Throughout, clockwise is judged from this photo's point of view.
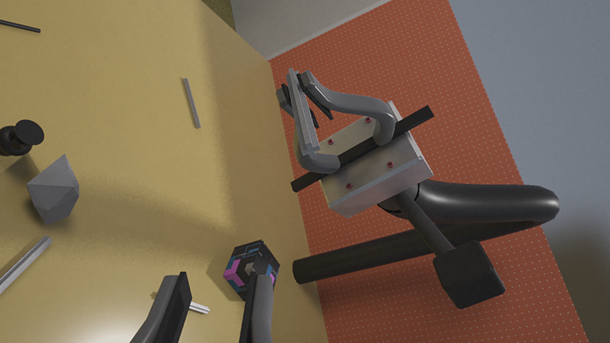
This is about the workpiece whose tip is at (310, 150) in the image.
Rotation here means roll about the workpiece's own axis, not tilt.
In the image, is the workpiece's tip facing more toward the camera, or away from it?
toward
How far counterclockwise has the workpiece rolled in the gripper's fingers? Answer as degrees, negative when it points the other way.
-16.1
